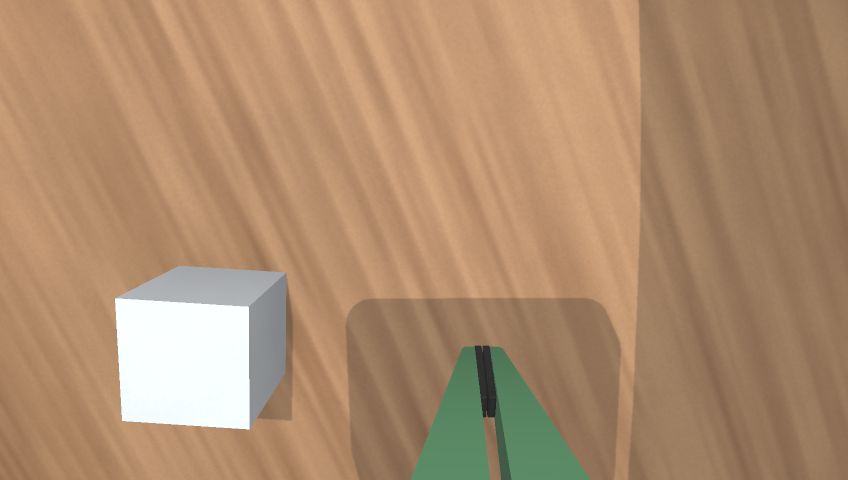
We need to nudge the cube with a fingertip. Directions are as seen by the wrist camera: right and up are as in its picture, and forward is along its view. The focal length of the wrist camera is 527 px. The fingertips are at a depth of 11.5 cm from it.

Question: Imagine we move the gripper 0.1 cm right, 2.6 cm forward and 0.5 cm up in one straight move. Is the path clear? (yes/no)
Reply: no
